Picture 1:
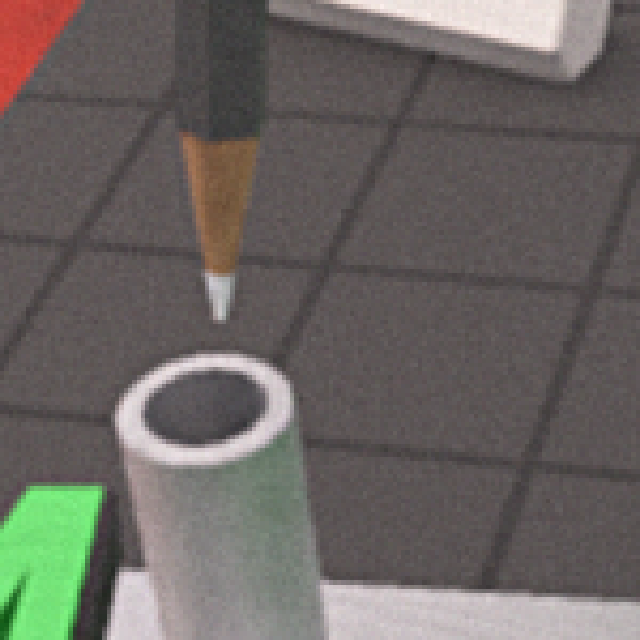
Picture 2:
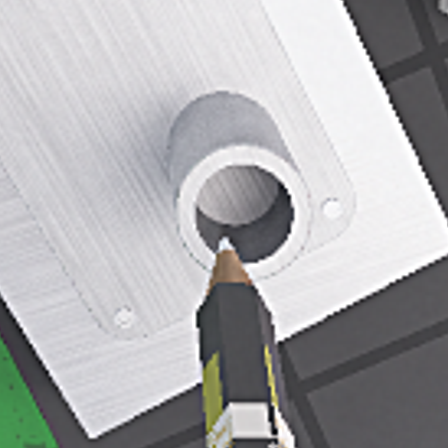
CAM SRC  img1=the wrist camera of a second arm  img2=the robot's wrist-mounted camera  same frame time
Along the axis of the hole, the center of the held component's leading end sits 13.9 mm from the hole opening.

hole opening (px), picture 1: (205, 407)
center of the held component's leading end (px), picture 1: (220, 318)
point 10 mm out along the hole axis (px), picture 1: (193, 341)
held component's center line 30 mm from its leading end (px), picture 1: (221, 77)
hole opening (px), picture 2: (244, 214)
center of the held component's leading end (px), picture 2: (224, 241)
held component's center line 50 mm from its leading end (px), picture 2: (245, 402)
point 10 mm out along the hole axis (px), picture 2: (248, 227)
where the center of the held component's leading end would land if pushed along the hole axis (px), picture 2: (220, 223)
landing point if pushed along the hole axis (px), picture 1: (236, 411)
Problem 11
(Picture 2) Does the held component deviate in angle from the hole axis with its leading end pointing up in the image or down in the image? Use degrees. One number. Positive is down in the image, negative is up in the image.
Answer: -12
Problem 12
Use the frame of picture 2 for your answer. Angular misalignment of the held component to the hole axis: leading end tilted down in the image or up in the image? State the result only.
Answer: up
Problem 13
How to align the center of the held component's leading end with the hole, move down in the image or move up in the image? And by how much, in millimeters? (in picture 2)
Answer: up, 1.3 mm
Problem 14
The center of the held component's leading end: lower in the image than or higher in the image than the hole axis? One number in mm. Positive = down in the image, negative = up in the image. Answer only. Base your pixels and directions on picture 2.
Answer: 1.3
